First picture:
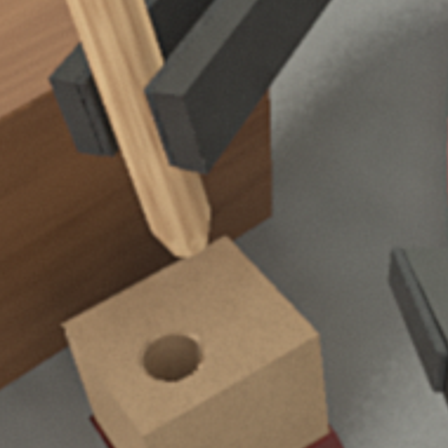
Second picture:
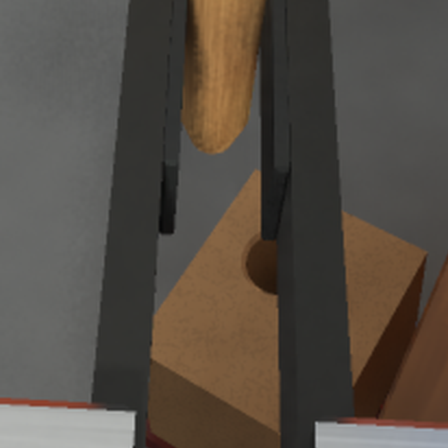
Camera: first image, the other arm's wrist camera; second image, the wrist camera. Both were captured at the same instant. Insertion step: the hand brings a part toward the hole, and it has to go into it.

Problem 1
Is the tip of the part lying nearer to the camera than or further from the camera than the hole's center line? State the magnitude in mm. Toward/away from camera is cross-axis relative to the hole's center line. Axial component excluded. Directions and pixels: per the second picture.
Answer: further, 0.6 mm
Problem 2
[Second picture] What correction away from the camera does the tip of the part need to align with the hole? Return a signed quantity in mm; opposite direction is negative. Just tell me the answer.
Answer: -0.6
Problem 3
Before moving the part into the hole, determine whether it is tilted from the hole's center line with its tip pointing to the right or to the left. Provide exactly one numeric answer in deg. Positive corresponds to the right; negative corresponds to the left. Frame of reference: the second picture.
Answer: -7
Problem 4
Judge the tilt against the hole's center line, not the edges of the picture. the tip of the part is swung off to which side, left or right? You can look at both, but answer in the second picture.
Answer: left
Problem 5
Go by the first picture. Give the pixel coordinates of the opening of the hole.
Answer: (171, 355)
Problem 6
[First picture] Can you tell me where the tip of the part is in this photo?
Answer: (188, 243)
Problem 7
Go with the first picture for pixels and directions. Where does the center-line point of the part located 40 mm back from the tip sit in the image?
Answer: (119, 44)
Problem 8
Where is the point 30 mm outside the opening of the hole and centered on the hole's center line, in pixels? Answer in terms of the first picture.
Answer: (144, 247)
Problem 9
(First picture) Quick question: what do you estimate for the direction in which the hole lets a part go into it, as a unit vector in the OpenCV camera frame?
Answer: [0.17, 0.69, 0.70]
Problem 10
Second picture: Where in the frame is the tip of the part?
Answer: (211, 136)
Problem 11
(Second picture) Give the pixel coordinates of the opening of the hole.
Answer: (280, 261)
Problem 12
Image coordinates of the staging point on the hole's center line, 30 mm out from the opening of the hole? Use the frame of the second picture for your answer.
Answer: (277, 155)
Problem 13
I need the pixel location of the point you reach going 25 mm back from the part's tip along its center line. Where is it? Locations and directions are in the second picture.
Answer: (223, 20)
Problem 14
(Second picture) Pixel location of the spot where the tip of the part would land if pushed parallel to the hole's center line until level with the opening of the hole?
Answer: (223, 261)
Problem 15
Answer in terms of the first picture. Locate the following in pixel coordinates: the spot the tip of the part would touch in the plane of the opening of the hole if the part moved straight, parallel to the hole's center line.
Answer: (215, 370)
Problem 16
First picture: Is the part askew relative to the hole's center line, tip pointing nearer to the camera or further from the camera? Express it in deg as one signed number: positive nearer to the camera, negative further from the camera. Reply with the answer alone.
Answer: 4
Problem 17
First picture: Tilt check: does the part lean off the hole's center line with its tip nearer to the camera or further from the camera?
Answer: nearer
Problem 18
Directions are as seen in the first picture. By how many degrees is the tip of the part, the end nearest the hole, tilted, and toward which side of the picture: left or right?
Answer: 5° to the right
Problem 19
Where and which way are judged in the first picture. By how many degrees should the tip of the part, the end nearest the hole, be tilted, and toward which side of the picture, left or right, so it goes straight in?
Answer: 5° to the left
